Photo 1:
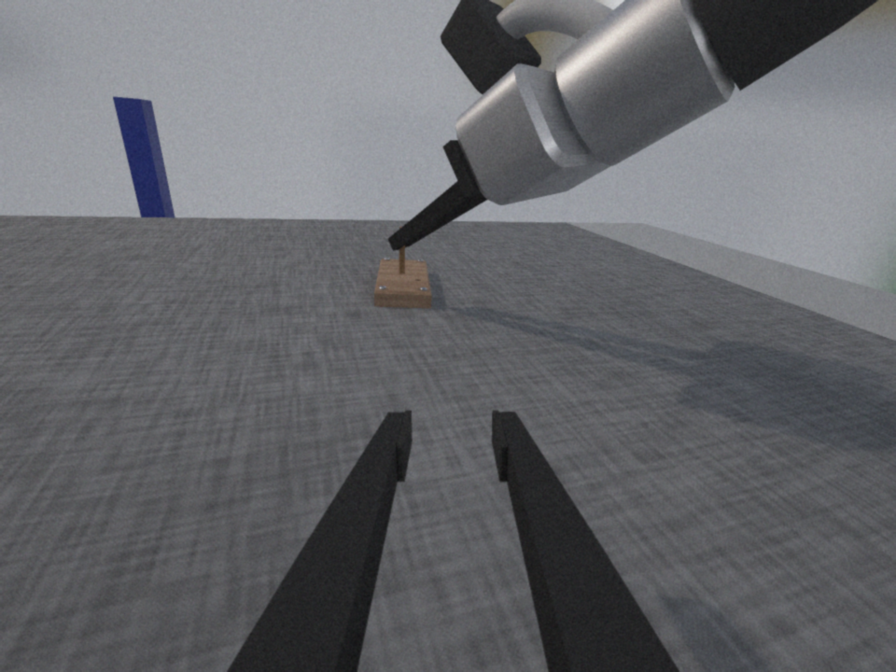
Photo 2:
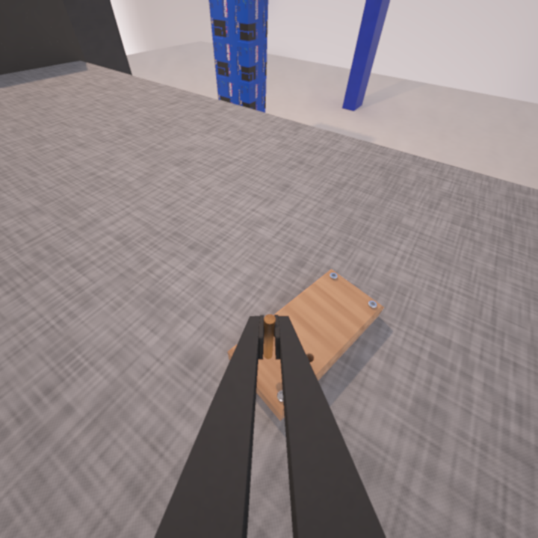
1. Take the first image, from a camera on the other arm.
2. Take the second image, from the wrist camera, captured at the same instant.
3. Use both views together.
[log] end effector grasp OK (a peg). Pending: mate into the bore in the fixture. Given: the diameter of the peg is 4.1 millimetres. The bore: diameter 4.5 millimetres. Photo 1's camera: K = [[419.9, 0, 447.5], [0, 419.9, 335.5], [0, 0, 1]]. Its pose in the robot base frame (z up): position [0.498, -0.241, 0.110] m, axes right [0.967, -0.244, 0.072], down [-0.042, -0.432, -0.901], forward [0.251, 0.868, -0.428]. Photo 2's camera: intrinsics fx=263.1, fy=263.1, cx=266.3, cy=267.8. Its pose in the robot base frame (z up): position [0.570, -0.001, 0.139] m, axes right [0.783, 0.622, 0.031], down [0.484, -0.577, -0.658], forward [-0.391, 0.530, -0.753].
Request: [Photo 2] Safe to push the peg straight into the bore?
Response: No. Move the peg 19.4 mm to the right and 8.9 mm away from the viewer. Then guide it straight in.
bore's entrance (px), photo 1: (417, 280)
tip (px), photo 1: (401, 273)
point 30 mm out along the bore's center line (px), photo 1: (419, 240)
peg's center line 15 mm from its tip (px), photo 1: (402, 252)
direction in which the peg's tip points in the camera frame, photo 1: [-0.06, 0.90, 0.44]
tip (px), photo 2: (268, 354)
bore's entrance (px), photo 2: (309, 357)
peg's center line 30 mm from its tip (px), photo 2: (269, 321)
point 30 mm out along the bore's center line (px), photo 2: (321, 328)
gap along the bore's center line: 10.3 mm
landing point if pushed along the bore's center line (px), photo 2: (267, 363)
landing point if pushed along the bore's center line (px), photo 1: (401, 287)
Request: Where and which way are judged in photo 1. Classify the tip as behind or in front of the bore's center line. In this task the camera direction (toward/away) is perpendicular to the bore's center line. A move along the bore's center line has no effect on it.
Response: in front
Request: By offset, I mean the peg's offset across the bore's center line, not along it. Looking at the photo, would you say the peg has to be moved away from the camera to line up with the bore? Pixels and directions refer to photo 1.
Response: Yes
